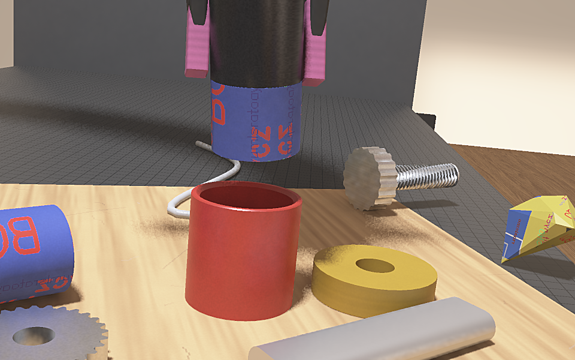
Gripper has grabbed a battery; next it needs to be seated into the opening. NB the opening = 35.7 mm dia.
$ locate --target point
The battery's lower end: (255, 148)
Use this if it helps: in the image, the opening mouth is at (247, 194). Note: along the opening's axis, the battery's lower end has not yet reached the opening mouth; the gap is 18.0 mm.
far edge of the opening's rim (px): (248, 183)
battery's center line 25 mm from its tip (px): (256, 81)
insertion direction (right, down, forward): [-0.09, 0.97, 0.23]
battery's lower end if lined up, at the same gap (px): (251, 147)
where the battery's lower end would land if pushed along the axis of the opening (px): (251, 194)

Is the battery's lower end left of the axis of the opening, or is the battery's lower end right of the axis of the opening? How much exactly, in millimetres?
2 mm right

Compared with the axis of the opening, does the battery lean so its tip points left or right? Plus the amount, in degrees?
4.1 deg right

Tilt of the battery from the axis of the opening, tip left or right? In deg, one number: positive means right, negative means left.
4.1

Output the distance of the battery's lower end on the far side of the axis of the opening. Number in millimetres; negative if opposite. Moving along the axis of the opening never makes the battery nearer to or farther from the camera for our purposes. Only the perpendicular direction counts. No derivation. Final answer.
0

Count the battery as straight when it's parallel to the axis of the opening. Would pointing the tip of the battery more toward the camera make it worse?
No

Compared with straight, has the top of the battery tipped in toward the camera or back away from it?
It has tipped 6.7 degrees in toward the camera.
